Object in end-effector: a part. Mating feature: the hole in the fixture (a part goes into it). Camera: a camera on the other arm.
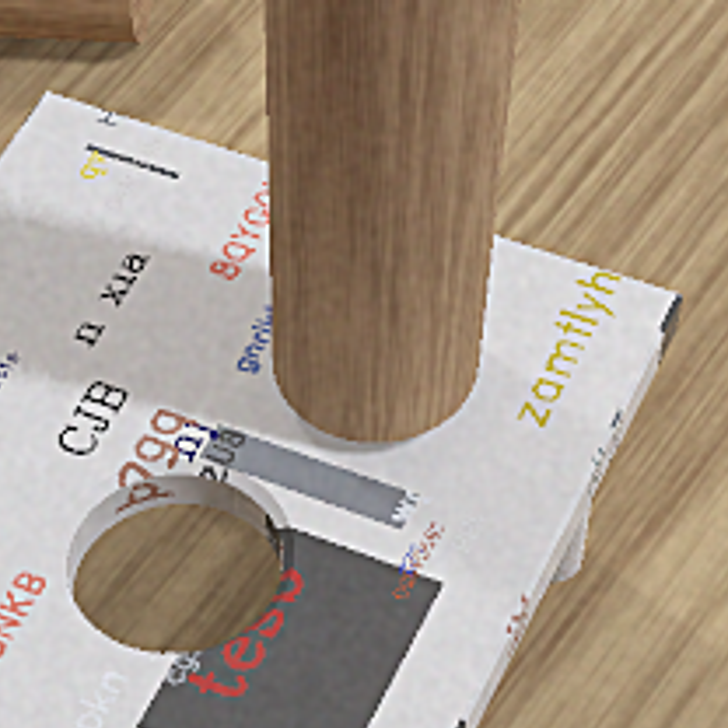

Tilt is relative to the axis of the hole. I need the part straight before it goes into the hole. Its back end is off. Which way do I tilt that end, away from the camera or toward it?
Away from the camera.

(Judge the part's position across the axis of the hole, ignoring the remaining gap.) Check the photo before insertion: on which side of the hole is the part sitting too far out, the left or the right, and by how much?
The right, 15 mm

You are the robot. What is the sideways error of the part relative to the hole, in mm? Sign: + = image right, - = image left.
+15 mm

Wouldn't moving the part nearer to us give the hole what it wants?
Yes

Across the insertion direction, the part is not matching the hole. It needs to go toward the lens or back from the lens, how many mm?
Toward the lens, 15 mm.

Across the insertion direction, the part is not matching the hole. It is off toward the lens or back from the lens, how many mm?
Back from the lens, 15 mm.
